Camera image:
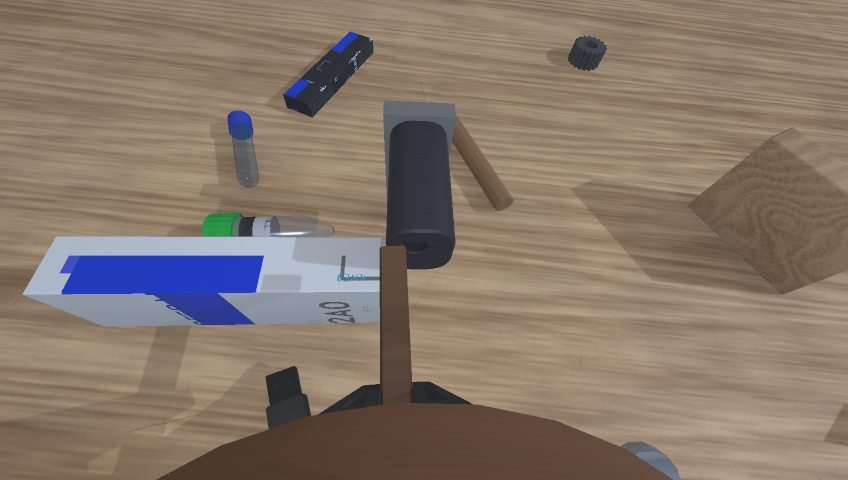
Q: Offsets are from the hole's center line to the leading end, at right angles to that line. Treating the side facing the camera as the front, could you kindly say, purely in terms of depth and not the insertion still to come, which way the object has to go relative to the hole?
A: Toward the back
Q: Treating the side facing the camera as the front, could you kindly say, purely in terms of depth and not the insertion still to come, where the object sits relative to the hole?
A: In front of it
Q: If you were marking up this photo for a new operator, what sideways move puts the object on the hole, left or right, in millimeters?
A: Right, 7.1 mm
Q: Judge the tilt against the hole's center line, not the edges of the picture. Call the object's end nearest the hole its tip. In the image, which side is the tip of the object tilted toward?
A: Left
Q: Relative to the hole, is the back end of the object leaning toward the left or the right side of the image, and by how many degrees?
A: Toward the right side, 3 degrees
